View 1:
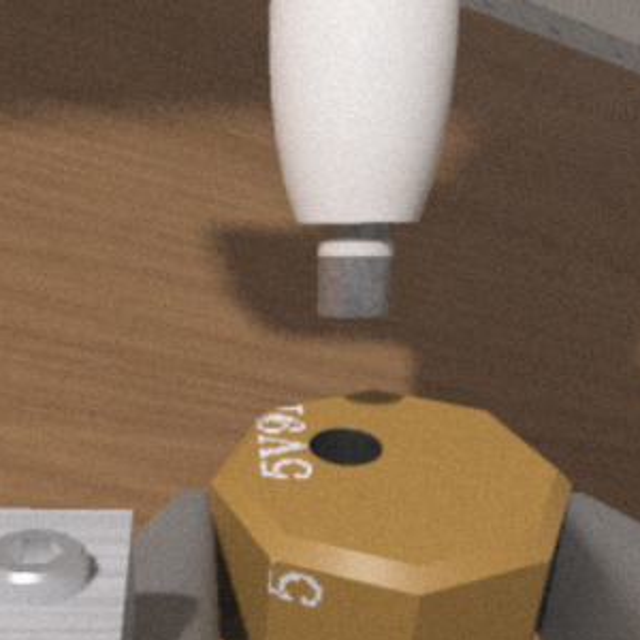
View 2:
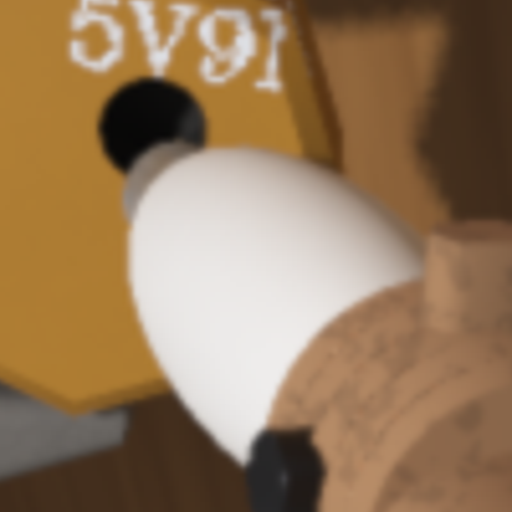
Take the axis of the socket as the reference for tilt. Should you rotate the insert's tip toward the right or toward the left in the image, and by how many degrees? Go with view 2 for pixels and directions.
Toward the right, 21°
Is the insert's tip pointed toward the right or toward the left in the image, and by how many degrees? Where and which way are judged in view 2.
Toward the left, 21°
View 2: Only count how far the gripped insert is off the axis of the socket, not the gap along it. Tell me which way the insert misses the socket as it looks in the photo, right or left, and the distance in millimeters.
Right, 1.5 millimeters
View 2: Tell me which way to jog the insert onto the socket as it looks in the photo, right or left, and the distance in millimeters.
Left, 1.5 millimeters
